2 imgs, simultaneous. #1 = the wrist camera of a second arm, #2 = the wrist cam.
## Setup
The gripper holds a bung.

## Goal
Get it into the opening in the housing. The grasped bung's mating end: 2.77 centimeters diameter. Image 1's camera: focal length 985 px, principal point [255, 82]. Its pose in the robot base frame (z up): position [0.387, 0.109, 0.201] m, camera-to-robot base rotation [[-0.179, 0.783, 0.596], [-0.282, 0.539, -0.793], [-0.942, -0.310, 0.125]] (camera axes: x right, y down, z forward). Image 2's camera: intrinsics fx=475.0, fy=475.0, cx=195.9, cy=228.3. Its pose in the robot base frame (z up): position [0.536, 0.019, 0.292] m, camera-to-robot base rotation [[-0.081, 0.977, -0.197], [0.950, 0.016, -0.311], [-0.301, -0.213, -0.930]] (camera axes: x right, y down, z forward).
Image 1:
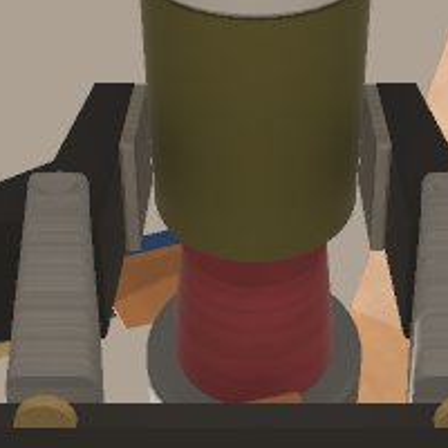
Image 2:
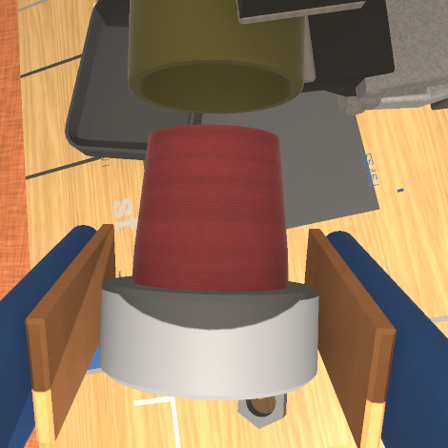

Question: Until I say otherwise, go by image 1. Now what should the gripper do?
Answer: It's lined up and straight, so guide it straight in.
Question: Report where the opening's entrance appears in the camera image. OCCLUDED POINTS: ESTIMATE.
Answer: [255, 192]
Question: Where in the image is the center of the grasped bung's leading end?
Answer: [253, 234]
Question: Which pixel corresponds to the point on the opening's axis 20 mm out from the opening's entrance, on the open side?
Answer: [255, 282]
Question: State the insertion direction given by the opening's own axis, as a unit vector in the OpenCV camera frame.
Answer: [0.00, -0.83, -0.56]
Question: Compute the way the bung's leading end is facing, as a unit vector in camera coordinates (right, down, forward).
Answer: [0.00, -0.82, -0.57]
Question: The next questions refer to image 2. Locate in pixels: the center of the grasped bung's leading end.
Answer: [213, 140]
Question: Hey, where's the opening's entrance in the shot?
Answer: [215, 91]
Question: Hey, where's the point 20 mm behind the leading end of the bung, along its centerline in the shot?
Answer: [210, 249]
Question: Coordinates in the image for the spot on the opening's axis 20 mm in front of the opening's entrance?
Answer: [212, 200]
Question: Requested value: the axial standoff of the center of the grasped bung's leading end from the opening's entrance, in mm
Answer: 9.0
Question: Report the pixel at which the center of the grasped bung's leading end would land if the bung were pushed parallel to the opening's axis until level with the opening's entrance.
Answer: [215, 91]
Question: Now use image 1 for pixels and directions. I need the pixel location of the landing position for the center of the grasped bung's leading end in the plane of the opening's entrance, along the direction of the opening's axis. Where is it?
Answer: [253, 192]
